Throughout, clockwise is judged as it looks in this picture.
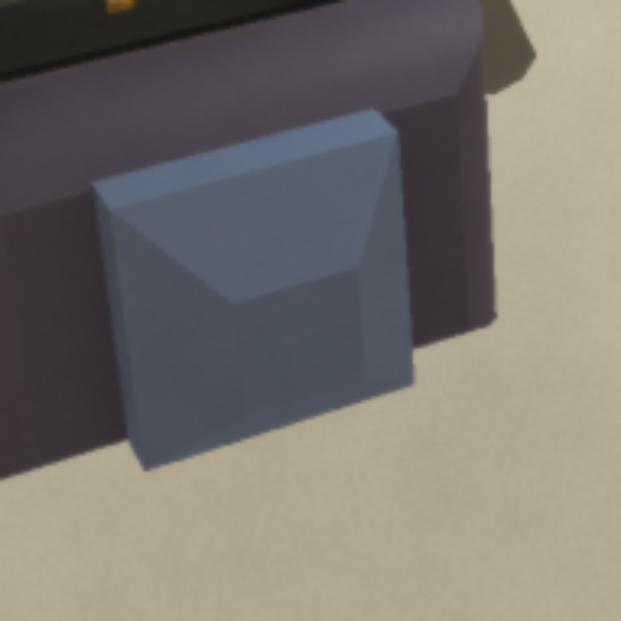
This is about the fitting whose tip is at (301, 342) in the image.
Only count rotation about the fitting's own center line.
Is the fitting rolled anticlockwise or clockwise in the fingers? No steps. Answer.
clockwise

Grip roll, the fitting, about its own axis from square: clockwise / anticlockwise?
clockwise

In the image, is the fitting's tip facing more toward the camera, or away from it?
toward
